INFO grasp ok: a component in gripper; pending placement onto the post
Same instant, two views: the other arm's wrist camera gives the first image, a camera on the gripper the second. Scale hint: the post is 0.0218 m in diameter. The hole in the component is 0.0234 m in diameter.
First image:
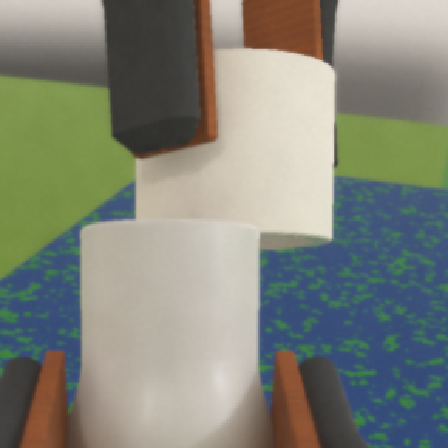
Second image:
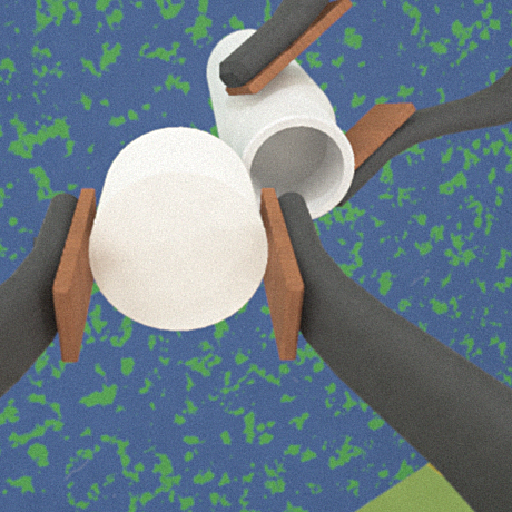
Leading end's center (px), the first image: [233, 243]
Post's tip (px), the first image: [169, 229]
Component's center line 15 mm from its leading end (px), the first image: [233, 137]
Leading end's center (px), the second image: [178, 198]
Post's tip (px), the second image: [297, 171]
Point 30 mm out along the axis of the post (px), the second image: [332, 243]
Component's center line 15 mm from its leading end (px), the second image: [178, 233]
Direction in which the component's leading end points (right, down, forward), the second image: [-0.02, -0.42, 0.91]
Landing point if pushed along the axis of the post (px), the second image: [178, 198]
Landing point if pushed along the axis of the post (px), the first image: [233, 244]
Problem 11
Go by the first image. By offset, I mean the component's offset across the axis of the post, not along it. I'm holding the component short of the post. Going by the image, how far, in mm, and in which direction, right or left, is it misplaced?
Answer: 8 mm, right
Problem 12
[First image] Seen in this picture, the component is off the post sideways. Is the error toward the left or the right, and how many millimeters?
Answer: Toward the right, 8 mm
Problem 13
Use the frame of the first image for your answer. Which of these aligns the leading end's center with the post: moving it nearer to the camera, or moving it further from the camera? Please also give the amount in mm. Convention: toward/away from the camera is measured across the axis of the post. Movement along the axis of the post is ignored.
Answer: 22 mm nearer
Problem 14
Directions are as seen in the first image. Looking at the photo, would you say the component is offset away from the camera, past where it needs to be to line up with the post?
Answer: Yes
